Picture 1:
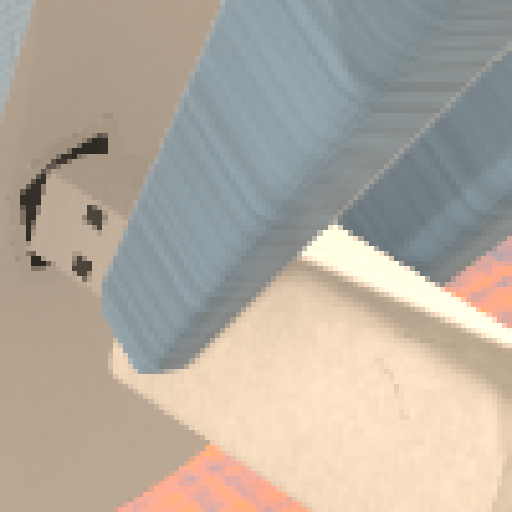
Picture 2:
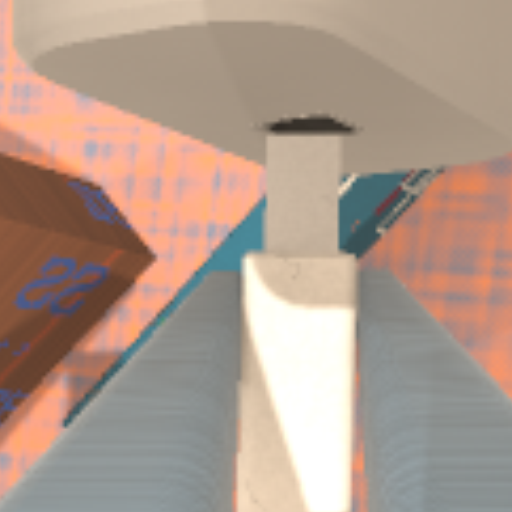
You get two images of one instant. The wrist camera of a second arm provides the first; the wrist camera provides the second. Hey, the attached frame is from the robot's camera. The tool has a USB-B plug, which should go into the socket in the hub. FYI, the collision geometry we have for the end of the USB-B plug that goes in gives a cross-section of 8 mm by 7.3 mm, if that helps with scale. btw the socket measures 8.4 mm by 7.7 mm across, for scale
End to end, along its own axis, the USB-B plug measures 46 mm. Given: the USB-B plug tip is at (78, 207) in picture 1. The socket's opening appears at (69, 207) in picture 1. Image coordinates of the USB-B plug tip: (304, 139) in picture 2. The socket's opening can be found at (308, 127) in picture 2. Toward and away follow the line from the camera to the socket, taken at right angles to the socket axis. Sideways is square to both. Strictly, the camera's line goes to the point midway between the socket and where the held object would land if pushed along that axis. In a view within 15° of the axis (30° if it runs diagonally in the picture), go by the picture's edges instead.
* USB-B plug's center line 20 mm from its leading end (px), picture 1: (270, 330)
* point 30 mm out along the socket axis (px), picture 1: (380, 371)
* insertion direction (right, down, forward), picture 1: [-0.70, -0.32, 0.64]
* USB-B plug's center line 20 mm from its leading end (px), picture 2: (298, 337)
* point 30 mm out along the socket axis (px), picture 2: (308, 423)
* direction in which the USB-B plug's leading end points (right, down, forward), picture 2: [0.03, -1.00, -0.05]
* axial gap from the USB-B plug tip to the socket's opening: 1.3 mm
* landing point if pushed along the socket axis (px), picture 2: (304, 126)
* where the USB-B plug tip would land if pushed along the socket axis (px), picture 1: (66, 201)

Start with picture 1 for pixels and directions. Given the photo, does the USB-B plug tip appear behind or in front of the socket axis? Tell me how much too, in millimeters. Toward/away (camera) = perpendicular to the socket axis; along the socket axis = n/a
0.5 mm in front

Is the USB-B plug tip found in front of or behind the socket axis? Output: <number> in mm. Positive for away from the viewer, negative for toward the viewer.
-0.5

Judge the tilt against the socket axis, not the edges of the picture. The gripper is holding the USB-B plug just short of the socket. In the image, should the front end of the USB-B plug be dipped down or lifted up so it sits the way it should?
down

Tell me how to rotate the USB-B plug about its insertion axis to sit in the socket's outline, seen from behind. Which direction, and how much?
Counterclockwise, 25 degrees

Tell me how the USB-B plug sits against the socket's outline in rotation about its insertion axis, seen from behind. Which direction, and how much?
Clockwise, 25 degrees
